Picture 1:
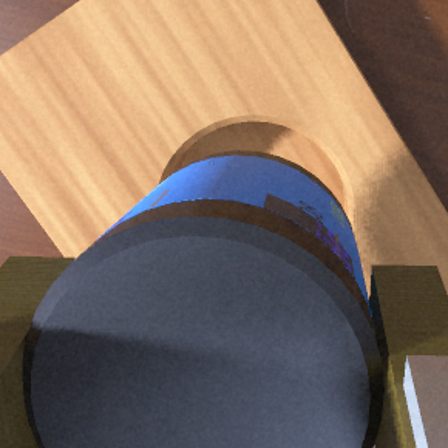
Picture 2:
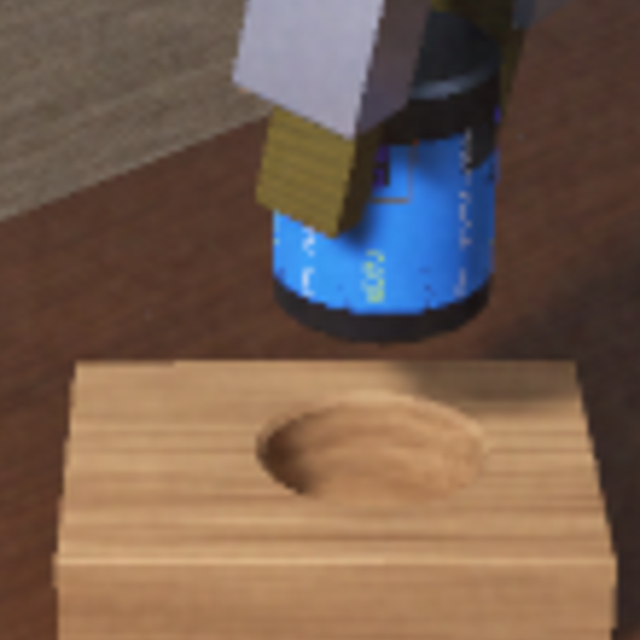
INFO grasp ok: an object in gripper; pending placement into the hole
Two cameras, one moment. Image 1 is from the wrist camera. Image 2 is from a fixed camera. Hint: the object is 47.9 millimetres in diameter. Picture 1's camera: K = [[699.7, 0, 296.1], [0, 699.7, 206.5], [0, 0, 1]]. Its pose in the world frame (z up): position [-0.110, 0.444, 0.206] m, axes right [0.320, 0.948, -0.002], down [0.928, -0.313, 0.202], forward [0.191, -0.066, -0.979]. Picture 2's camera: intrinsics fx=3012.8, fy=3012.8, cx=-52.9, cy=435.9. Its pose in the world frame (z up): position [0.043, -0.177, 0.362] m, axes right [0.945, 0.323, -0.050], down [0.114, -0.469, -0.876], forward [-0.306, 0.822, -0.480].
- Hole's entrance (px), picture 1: [254, 216]
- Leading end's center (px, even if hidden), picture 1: [244, 260]
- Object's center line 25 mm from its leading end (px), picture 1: [231, 302]
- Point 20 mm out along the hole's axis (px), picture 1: [249, 234]
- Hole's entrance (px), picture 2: [373, 448]
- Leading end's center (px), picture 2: [380, 297]
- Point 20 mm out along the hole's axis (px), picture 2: [374, 370]
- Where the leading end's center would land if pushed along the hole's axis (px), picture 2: [377, 449]
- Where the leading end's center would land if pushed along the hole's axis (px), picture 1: [255, 220]
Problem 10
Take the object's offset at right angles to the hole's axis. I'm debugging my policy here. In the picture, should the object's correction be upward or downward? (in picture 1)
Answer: Upward
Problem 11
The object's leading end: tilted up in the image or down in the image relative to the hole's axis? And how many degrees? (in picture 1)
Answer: 1° up
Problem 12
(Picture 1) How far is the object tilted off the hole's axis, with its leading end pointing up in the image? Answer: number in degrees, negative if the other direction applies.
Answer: 1
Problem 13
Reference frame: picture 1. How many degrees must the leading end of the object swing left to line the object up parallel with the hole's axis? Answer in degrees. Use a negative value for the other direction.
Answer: 1
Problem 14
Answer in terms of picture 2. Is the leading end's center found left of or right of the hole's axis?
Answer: Right
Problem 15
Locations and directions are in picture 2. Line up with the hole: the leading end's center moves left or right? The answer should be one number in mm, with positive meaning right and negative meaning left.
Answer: -1.0
